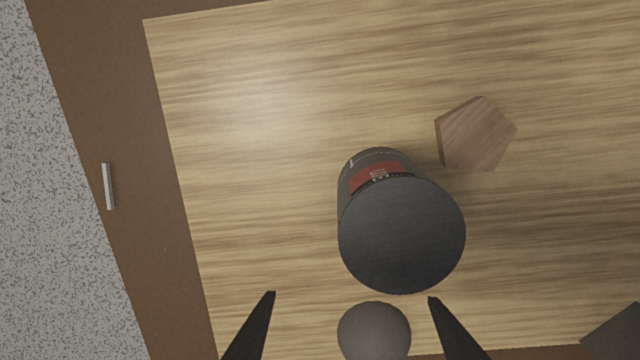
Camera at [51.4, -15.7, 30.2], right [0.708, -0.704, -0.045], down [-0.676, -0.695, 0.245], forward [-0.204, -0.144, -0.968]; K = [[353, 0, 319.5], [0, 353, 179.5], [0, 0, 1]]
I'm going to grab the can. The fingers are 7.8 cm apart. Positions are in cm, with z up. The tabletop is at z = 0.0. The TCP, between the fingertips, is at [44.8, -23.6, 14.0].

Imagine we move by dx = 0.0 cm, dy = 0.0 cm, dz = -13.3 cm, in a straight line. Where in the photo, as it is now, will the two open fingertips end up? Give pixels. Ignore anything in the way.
[300, 209] and [389, 212]

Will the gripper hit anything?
Yes
